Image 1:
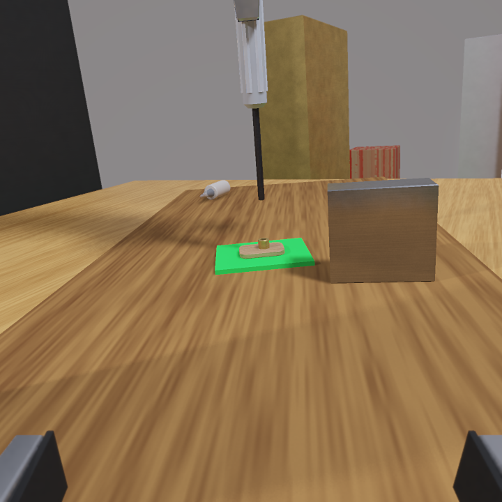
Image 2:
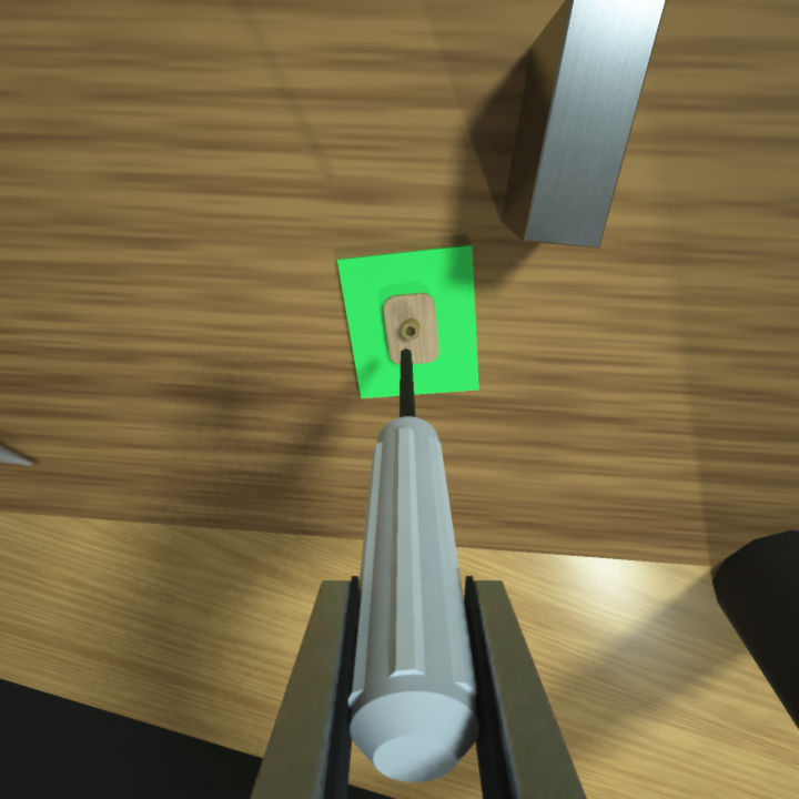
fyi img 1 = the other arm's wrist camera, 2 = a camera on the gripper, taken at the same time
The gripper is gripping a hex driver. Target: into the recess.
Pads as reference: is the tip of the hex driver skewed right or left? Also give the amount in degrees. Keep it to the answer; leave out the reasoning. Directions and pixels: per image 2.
0 deg

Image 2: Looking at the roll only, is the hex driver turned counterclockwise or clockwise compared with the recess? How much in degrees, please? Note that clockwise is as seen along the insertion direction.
Clockwise, 7 deg

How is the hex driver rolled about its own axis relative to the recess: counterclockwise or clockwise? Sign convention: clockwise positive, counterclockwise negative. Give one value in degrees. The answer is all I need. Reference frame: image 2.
+7

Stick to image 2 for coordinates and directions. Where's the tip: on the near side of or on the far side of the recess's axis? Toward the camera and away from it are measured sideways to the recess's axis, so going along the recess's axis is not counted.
Near side

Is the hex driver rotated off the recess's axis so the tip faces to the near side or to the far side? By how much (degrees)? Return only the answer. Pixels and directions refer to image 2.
Far side, 2 deg

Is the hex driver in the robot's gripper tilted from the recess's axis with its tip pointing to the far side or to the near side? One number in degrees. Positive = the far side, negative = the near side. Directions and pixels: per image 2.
+2

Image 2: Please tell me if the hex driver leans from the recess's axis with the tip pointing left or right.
Left

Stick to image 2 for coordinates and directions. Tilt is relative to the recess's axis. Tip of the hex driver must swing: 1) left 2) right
2
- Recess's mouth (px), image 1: (263, 239)
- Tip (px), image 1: (261, 199)
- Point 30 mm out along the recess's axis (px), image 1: (260, 199)
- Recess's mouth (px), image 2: (410, 331)
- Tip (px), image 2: (406, 353)
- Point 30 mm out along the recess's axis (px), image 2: (406, 356)
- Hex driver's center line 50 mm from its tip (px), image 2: (407, 414)
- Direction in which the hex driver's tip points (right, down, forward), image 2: [0.00, -0.43, 0.90]
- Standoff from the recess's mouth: 29.5 mm
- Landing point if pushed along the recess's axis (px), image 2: (410, 329)
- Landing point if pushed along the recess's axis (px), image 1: (264, 239)
